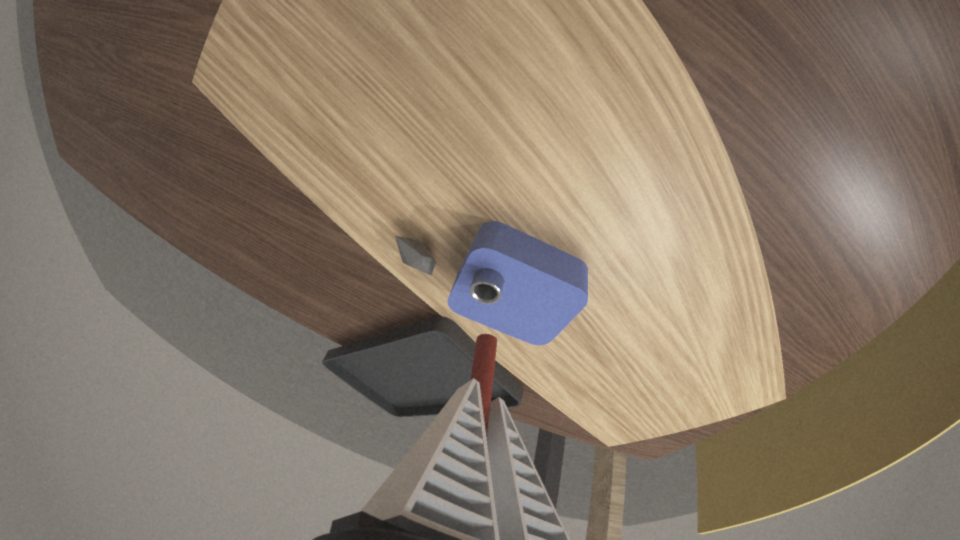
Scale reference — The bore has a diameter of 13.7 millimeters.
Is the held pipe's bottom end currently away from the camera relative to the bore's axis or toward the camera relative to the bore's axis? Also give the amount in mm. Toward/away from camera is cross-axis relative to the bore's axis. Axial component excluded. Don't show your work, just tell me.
toward, 7.1 mm
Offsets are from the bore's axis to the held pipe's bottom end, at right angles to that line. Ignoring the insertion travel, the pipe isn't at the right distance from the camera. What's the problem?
It's too close to the camera.
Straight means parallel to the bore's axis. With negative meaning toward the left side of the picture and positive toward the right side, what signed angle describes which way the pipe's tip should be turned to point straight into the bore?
+6.1°
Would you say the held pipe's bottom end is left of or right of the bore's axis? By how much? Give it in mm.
right, 7.6 mm
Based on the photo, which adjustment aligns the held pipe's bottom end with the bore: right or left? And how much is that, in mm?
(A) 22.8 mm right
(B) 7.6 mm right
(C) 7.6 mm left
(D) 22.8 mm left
C
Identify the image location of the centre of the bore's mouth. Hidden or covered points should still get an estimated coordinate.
(484, 293)
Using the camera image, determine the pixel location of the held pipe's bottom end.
(486, 339)
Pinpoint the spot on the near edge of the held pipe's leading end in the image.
(488, 334)
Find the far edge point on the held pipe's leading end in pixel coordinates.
(485, 345)
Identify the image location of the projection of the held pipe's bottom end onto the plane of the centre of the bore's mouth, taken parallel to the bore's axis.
(499, 288)
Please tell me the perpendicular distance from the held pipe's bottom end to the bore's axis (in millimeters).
10.4 mm
